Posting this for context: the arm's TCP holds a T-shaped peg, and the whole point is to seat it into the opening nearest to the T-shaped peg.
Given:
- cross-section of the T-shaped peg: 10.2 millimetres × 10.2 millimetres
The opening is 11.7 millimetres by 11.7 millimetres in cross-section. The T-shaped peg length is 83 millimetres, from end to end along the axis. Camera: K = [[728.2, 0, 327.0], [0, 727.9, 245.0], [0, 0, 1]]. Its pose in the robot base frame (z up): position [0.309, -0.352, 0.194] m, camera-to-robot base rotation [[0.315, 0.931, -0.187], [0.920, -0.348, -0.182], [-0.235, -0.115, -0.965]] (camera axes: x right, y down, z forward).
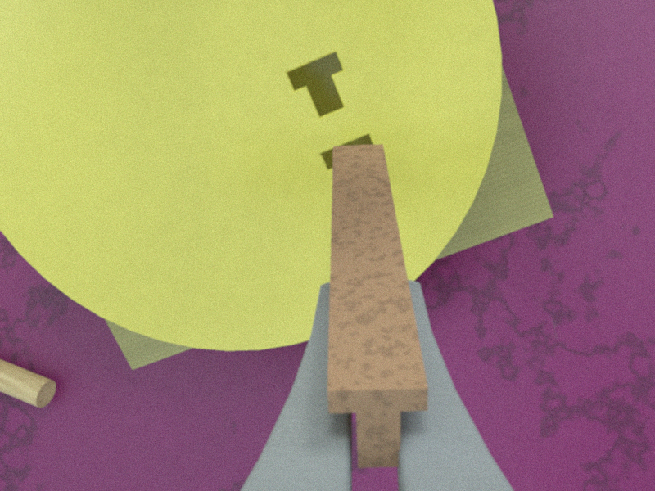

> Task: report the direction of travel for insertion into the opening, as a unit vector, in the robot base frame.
[-0.45, 0.00, -0.89]

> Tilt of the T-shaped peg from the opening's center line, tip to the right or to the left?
Left

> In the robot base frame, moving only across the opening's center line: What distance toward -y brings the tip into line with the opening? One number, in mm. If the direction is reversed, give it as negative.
+2

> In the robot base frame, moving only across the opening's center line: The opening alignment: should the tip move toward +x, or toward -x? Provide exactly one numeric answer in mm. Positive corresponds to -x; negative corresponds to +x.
-1

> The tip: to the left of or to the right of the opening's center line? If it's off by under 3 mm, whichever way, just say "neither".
neither

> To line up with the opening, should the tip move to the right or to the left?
Left

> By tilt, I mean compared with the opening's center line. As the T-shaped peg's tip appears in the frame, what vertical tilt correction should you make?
Tip tilted down

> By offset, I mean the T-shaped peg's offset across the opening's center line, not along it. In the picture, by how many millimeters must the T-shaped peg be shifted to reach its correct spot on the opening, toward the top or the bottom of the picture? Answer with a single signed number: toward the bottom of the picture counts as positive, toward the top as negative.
+2 mm

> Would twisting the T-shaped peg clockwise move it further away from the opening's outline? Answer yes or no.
Yes

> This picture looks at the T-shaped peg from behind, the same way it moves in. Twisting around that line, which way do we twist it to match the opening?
Counterclockwise.

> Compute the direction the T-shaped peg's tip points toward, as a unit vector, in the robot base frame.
[-0.56, 0.00, -0.83]

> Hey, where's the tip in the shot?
[358, 168]

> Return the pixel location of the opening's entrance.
[354, 168]

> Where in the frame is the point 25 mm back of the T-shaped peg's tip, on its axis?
[362, 215]

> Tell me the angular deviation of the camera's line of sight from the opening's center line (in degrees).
12

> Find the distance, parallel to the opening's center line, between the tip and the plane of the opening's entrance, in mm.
Can't tell exactly from nearly end-on: probably 0 to 18 mm. A side view would help.

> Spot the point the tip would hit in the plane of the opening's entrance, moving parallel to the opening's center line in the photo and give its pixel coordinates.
[360, 158]

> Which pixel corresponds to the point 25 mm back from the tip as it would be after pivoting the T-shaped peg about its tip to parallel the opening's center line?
[354, 199]

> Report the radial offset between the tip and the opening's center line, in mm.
3
